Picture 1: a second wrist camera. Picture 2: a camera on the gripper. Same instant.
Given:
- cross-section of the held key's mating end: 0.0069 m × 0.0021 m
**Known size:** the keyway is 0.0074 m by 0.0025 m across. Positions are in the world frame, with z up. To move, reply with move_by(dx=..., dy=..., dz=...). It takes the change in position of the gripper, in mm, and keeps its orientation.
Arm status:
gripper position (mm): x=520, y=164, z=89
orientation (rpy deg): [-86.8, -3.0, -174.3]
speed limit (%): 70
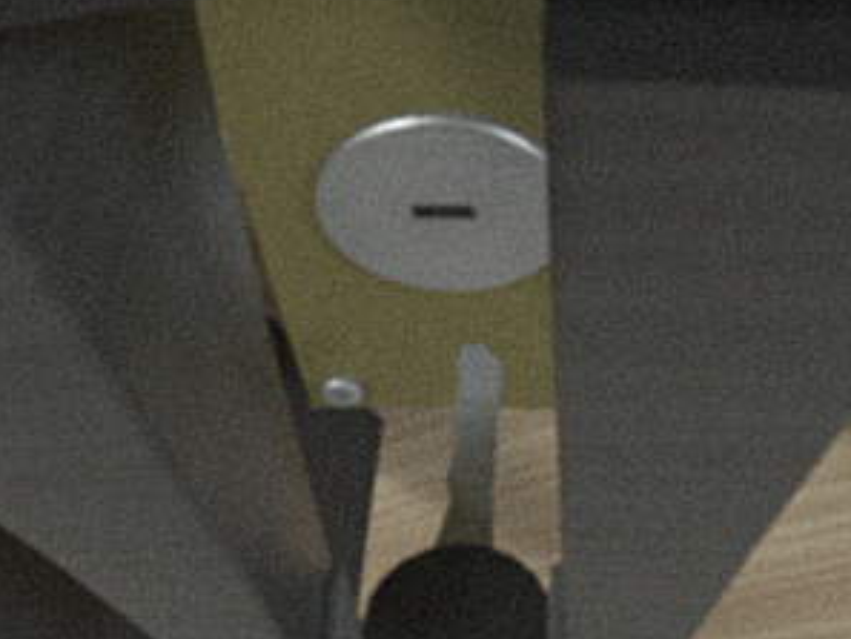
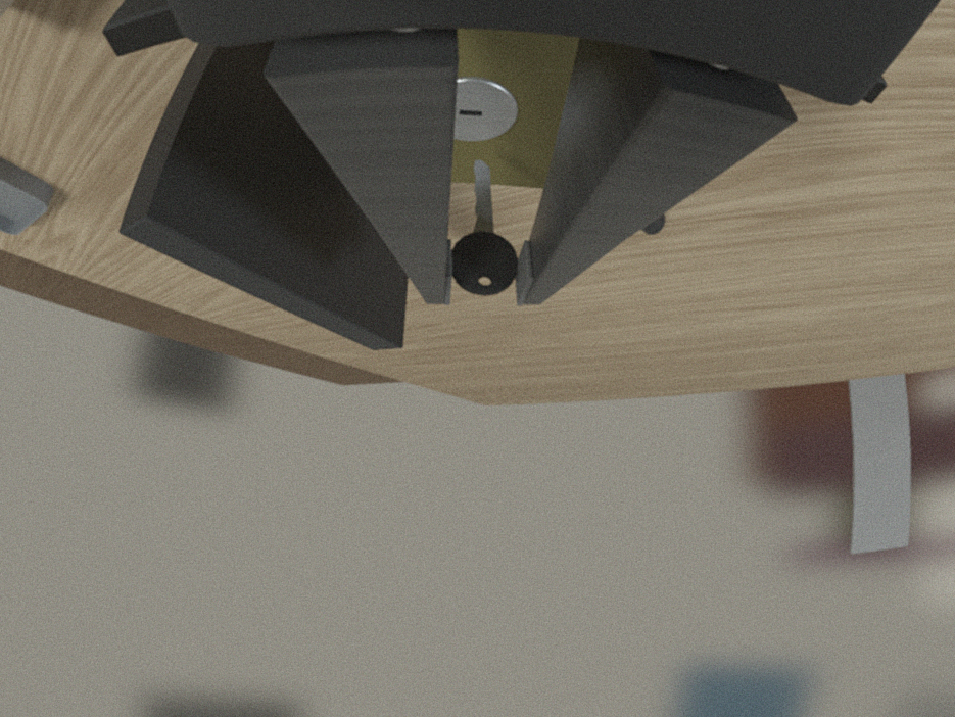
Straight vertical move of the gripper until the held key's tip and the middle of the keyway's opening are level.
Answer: move_by(dx=0, dy=0, dz=-11)
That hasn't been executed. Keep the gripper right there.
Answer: move_by(dx=0, dy=0, dz=0)
